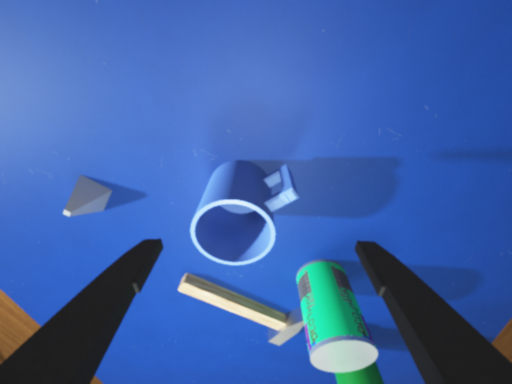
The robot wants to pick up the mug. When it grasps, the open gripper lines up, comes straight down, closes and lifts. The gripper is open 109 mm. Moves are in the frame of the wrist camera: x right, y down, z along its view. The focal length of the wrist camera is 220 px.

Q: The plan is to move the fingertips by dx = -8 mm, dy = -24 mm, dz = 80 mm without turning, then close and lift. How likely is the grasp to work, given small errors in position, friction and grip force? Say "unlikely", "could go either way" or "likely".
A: likely

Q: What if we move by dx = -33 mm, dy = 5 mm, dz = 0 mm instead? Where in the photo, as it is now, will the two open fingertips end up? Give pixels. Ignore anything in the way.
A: [104, 251] and [296, 253]

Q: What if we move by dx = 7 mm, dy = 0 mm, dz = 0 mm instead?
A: [175, 242] and [368, 244]

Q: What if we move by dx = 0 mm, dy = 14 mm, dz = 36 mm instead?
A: [183, 249] and [332, 251]

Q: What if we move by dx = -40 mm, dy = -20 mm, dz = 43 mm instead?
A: [133, 203] and [276, 205]
